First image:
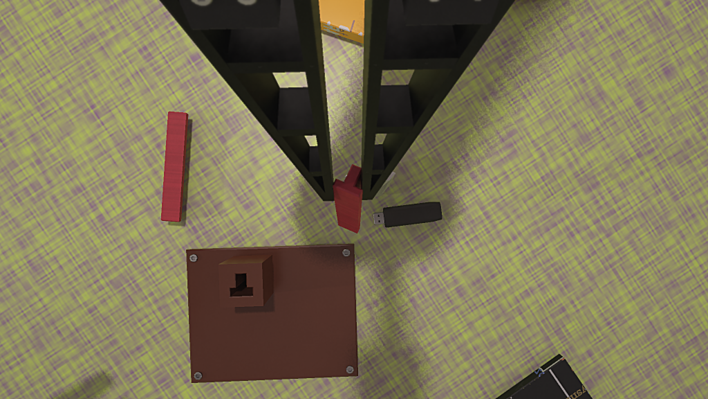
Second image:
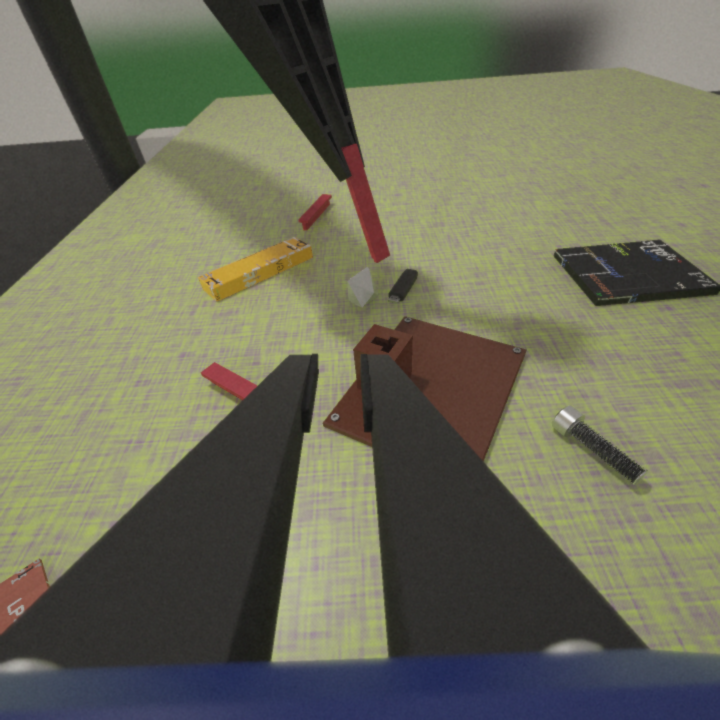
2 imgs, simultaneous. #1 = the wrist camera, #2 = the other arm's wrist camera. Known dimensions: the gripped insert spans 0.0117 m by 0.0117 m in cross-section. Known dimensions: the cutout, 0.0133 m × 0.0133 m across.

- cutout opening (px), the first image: [241, 285]
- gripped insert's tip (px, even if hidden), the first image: [352, 220]
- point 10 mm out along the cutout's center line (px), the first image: [236, 289]
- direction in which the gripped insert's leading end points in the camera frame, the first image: [-0.01, 0.28, 0.96]
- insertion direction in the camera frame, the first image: [-0.03, -0.02, 1.00]
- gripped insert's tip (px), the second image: [379, 258]
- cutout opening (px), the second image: [383, 342]
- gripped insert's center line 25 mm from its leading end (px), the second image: [368, 223]
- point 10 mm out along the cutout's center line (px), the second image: [382, 328]
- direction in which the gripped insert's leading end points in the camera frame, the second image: [0.31, 0.77, 0.55]
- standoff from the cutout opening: 11.0 mm
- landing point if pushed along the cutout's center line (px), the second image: [379, 272]
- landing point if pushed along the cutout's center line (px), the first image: [351, 219]

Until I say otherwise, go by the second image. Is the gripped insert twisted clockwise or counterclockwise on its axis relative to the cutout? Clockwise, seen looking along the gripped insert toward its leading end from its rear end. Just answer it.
clockwise

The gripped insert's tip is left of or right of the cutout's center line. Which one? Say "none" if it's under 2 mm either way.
none

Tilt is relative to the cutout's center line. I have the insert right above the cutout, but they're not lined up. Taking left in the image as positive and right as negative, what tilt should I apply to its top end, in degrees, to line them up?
-15°

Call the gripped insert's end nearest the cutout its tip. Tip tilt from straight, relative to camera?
8° toward the camera.

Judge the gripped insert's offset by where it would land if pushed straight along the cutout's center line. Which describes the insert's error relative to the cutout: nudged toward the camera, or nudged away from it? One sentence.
It's nudged away from the camera.
